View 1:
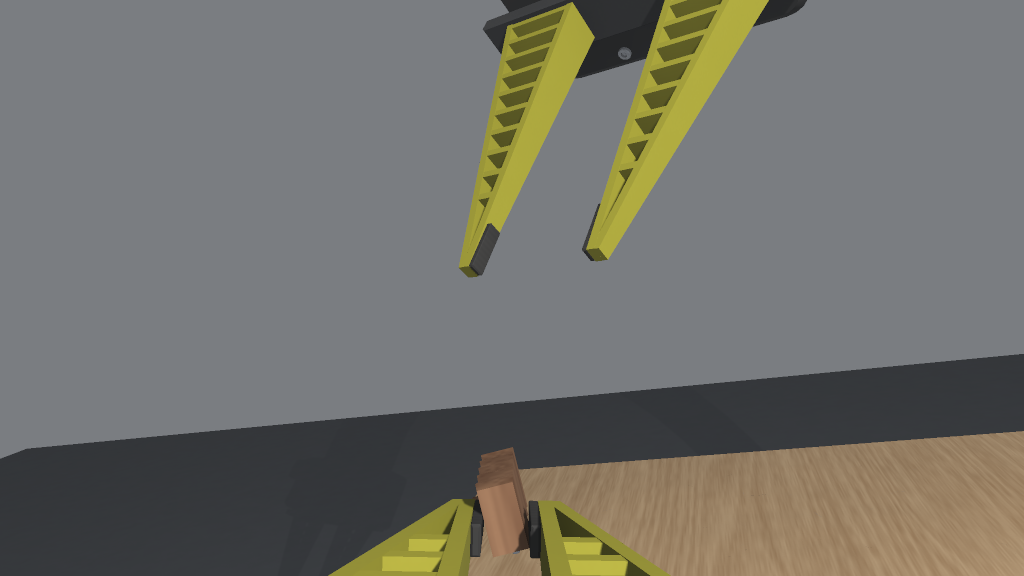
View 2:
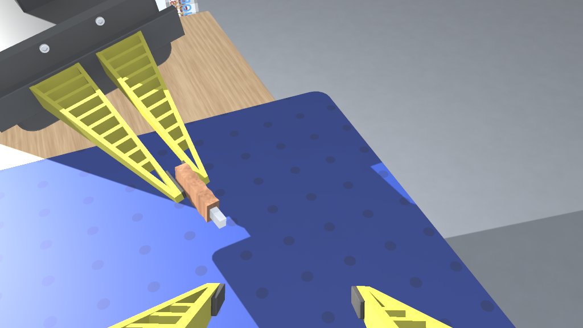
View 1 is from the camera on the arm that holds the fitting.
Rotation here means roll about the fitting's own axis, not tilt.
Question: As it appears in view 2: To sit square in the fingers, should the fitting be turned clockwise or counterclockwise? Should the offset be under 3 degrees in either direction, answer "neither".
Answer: counterclockwise
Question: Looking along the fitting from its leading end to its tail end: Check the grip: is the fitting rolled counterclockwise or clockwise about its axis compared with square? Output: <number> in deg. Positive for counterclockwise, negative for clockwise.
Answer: -15
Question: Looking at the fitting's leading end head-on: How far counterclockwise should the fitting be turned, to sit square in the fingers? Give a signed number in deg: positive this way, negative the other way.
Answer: 15
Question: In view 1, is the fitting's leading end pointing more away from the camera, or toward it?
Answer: away
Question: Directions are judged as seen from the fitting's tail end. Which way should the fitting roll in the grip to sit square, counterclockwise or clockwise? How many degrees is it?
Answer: clockwise, 15 degrees
